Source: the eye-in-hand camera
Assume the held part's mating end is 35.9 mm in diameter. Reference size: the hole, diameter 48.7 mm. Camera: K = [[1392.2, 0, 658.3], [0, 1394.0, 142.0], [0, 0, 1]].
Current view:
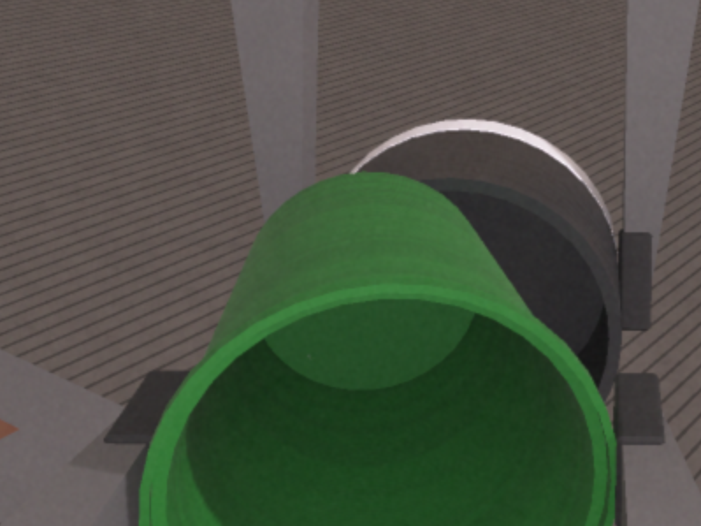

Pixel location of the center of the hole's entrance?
[453, 338]
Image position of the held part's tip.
[367, 285]
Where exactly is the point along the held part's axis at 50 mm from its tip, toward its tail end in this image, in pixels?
[383, 447]
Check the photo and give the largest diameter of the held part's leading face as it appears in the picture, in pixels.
243 px
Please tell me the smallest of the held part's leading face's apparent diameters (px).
219 px
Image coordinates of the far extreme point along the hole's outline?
[412, 470]
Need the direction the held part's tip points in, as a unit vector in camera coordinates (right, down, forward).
[-0.23, -0.29, 0.93]
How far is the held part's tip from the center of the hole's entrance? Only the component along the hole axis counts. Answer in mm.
3 mm
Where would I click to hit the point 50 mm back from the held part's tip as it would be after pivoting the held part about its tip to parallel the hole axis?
[301, 451]
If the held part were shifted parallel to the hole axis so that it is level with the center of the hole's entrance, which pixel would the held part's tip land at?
[370, 276]
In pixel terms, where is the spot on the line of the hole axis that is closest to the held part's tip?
[451, 347]
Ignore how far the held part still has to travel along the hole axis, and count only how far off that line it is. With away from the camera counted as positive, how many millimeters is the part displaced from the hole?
-6 mm
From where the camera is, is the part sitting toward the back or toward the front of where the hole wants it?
front
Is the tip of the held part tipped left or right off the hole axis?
left
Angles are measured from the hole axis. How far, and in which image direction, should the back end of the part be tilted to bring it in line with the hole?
10° to the left
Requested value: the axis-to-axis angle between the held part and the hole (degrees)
11°
